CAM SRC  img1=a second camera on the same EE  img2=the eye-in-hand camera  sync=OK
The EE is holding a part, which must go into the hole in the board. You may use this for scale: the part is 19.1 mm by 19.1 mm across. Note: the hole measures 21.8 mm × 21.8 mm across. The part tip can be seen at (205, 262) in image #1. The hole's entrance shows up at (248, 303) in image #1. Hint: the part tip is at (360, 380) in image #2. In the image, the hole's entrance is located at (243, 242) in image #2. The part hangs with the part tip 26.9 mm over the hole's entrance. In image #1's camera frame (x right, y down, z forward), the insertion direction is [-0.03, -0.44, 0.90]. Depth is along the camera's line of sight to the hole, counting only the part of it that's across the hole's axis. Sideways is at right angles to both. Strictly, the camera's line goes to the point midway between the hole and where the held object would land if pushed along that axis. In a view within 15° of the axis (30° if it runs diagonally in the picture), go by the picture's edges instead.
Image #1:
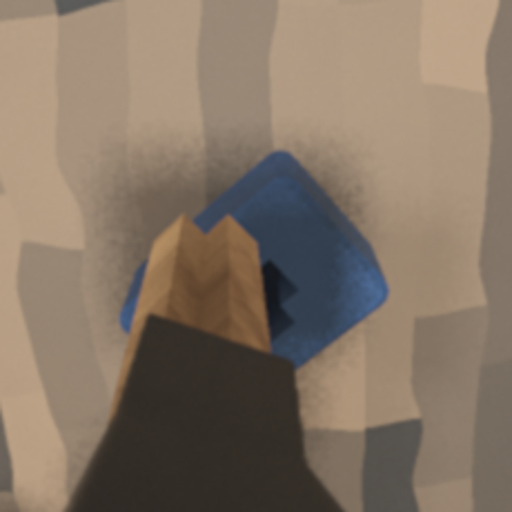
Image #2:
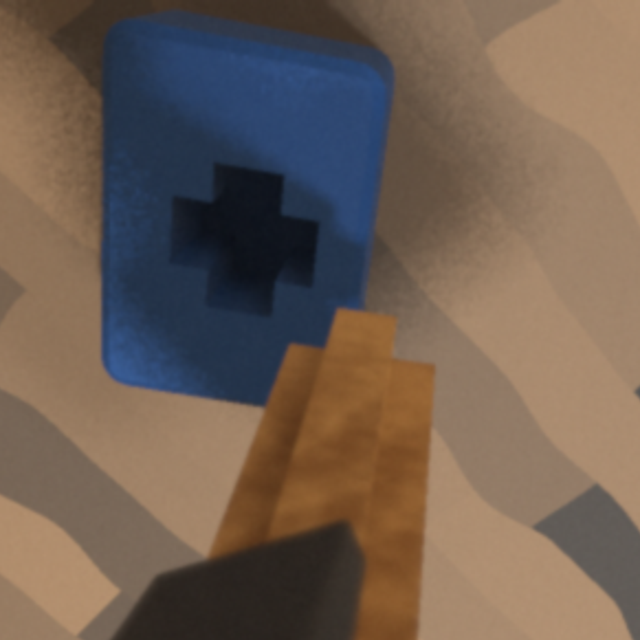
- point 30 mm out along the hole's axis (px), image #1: (248, 369)
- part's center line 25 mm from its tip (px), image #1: (201, 318)
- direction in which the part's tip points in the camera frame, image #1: [-0.06, -0.41, 0.91]
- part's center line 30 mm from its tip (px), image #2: (335, 494)
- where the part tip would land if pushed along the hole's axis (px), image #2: (374, 317)
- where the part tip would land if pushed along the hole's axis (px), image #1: (212, 217)
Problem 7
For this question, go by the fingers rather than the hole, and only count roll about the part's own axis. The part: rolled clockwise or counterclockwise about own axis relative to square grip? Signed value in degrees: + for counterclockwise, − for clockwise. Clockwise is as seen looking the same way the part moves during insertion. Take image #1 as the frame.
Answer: -27
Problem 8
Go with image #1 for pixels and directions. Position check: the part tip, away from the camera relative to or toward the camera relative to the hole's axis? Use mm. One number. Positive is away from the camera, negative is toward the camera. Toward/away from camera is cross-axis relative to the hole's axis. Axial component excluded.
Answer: -20.3
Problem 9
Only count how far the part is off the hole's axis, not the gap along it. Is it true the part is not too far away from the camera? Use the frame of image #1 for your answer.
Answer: Yes
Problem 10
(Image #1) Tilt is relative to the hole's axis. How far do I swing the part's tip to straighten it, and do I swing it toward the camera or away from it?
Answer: 2°, toward the camera
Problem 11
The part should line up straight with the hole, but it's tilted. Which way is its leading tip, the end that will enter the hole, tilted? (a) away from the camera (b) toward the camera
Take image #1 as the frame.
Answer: a
